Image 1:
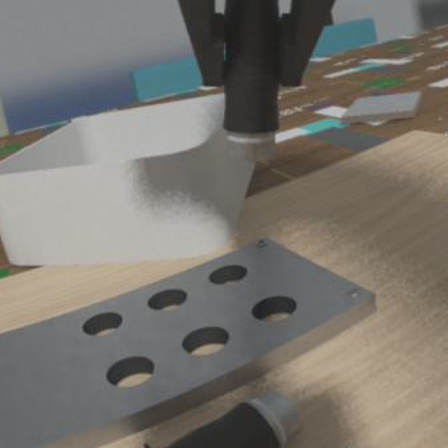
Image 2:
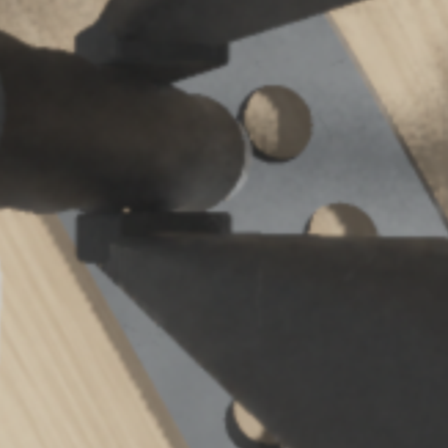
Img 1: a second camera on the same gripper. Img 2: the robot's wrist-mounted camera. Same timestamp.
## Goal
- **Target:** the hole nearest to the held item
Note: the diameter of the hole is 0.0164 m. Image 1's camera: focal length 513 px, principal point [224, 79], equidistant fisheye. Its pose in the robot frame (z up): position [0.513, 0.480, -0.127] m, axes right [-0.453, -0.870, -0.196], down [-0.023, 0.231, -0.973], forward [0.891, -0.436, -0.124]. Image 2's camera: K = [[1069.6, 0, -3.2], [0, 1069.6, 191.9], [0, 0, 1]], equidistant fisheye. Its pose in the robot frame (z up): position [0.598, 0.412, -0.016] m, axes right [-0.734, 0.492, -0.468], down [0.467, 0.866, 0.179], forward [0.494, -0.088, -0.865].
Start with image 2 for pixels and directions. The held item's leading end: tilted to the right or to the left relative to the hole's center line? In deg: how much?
Right, 1 degree

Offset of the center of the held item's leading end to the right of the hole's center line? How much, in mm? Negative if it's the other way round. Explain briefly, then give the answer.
Leading end at [205, 156], hole at [274, 124]
Gap along the axis ≈ 59.8 mm
Pushed straight in, it lands at [290, 113]
Its miss has a component of 15.6 px to the right
Scale that way ≈ 4.72 px/mm
Offset = 15.6 / 4.72 = 3.3 mm
So: 3.3

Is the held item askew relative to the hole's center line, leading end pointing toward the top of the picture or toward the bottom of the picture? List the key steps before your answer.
Leading end at [205, 156]
50 mm back along its center line: [66, 134]
If it were straight, that would be at [72, 223]
The difference has a component of 87.0 px toward the top of the picture
At about 8.97 px/mm, that's 87.0 / 8.97 = 9.7 mm
Its back end leans asin(9.7 / 50) = 11° that way, so its leading end points toward the bottom of the picture
So: Down

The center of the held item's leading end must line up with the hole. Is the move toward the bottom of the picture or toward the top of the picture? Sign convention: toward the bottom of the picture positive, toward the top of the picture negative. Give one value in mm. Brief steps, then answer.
Leading end at [205, 156], hole at [274, 124]
Gap along the axis ≈ 59.8 mm
Pushed straight in, it lands at [290, 113]
Its miss has a component of 12.6 px toward the top of the picture
Scale that way ≈ 4.84 px/mm
Offset = 12.6 / 4.84 = 2.6 mm
So: 2.6
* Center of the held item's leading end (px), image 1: [250, 155]
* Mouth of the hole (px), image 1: [274, 308]
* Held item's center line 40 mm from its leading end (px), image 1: [251, 26]
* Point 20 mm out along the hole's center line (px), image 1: [264, 261]
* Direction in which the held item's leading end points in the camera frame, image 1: [0.00, 0.99, 0.12]
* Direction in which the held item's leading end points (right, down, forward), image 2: [0.48, 0.02, 0.88]
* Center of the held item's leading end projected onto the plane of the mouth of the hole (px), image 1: [281, 312]

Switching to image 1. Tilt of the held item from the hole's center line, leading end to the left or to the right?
Left
